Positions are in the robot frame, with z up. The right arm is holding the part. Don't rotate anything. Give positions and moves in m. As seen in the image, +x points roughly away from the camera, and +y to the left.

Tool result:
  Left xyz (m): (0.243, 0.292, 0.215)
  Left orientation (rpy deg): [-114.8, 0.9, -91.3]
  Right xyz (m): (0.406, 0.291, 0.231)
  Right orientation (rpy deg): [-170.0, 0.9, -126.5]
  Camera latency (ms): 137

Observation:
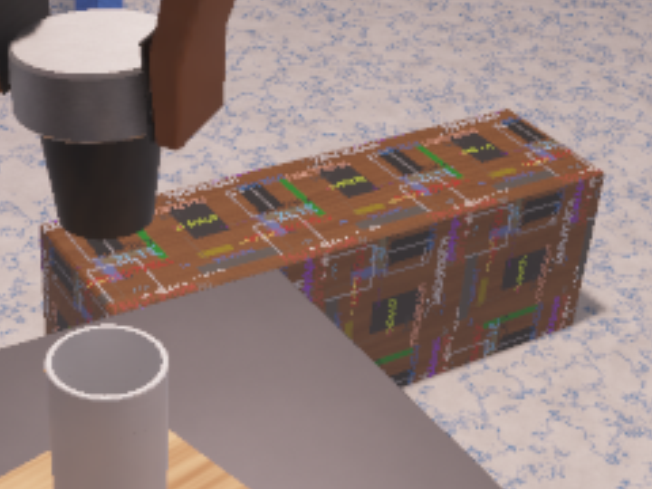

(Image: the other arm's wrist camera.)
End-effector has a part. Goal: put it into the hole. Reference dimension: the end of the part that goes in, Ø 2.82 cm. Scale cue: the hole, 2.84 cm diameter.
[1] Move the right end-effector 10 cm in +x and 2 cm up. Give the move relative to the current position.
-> (0.100, 0.000, 0.020)
